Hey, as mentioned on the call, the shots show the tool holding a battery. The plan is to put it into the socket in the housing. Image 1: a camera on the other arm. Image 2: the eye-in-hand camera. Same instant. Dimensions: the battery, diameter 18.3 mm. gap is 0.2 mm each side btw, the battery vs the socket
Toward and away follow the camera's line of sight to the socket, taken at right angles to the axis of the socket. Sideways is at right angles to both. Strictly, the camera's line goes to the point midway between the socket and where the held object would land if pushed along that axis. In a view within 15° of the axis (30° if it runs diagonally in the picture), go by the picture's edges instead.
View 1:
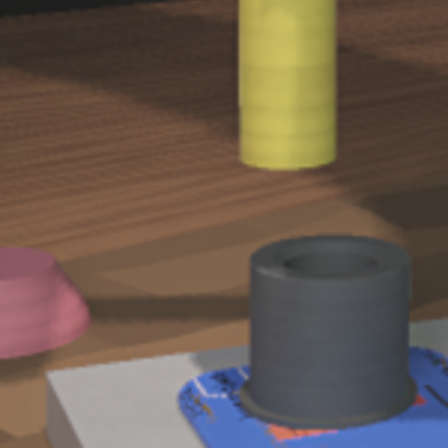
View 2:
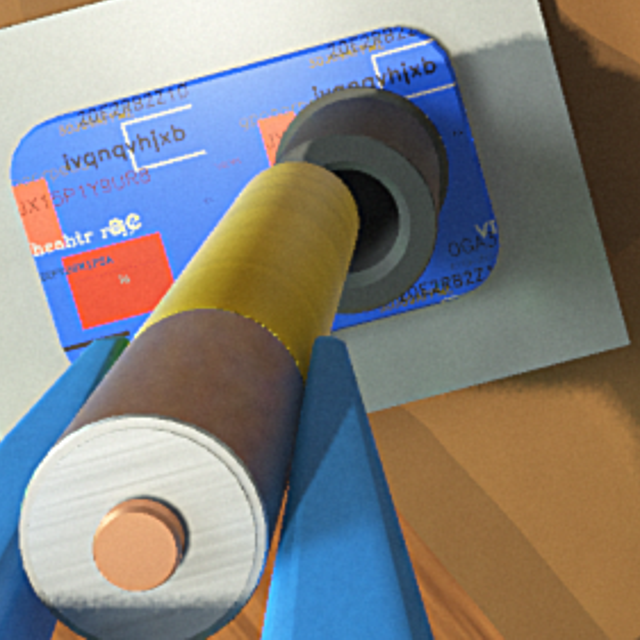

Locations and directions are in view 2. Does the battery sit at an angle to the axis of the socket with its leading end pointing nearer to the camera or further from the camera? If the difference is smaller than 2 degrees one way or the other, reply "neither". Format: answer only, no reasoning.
neither

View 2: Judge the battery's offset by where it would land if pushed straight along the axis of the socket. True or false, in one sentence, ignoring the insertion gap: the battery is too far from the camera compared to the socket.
False, it is not too far from the camera.

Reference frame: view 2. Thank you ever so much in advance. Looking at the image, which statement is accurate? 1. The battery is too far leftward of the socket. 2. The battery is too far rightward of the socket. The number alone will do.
1

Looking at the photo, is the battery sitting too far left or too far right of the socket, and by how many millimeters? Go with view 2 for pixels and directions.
Too far left, 7.4 mm
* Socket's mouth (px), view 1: (330, 256)
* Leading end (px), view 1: (288, 159)
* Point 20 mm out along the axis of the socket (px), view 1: (331, 160)
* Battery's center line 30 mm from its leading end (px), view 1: (287, 7)
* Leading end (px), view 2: (296, 221)
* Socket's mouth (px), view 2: (345, 225)
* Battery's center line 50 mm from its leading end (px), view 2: (200, 418)
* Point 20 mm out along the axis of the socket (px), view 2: (329, 274)
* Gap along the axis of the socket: 21.4 mm
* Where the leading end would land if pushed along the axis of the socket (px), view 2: (318, 176)
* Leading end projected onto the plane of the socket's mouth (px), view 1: (287, 264)
